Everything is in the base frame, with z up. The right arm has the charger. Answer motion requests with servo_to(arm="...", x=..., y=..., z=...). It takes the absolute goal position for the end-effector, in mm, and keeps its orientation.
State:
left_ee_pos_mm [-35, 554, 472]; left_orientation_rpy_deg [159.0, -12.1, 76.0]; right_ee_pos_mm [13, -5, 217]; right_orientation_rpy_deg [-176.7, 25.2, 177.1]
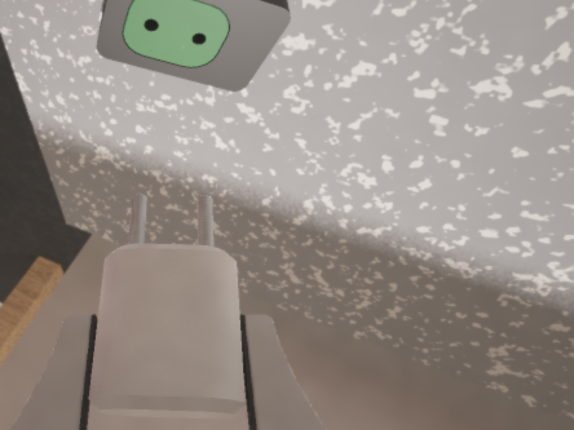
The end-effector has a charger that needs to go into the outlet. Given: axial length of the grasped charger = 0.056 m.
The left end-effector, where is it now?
[-35, 554, 472]

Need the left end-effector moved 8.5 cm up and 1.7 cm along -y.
servo_to(arm="left", x=-35, y=537, z=557)
